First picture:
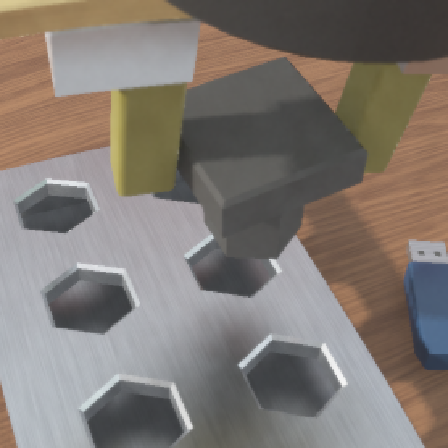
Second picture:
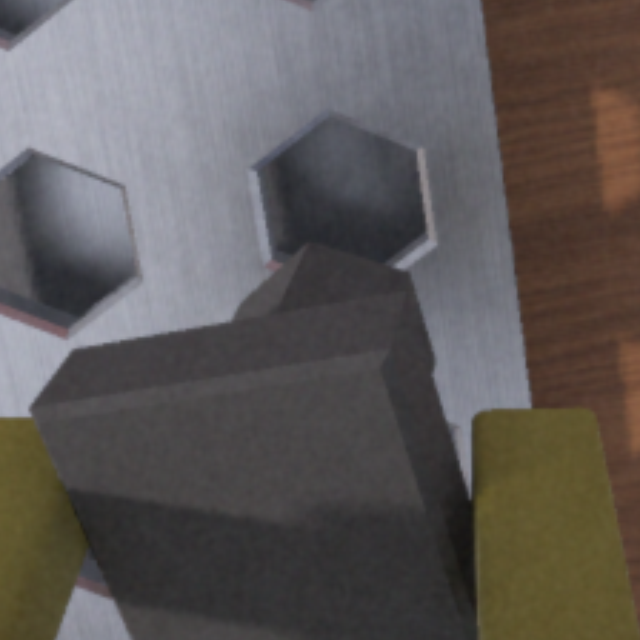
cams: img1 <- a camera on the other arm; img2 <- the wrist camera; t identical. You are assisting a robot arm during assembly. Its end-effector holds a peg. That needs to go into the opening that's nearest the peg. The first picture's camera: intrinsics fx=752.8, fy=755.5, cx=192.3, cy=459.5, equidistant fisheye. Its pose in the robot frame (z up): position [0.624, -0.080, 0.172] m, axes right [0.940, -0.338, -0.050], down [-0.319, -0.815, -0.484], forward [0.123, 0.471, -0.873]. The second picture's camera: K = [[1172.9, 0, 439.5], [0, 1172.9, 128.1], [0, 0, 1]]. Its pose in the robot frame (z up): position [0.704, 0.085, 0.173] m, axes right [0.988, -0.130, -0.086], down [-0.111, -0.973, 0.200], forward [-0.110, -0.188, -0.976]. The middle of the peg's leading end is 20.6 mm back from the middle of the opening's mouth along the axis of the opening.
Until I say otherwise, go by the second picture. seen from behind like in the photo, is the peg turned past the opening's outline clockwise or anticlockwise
anticlockwise
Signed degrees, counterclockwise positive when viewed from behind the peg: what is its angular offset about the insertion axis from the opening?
+7
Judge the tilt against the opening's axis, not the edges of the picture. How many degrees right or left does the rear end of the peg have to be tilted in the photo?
4° right.
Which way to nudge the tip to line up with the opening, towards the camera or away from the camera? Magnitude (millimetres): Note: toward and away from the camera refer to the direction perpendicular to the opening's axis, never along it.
towards, 7.9 mm
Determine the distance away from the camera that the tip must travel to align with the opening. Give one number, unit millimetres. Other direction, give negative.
-7.9
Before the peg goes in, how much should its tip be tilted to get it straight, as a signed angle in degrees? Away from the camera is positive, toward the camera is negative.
+12°
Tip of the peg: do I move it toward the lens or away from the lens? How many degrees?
Away from the lens, 12°
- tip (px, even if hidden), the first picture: (252, 225)
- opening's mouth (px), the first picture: (232, 263)
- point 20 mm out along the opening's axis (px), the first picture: (238, 205)
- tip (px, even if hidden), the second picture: (339, 327)
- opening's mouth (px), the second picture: (342, 207)
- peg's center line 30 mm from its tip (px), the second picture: (274, 504)
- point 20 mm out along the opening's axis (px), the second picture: (328, 253)
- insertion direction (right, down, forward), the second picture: [0.00, -0.19, 0.98]
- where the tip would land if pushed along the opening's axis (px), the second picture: (353, 271)
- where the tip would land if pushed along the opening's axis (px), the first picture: (245, 285)
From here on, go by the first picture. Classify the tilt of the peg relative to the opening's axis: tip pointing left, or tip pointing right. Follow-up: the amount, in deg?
right, 3 deg
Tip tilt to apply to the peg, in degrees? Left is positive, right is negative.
+3°
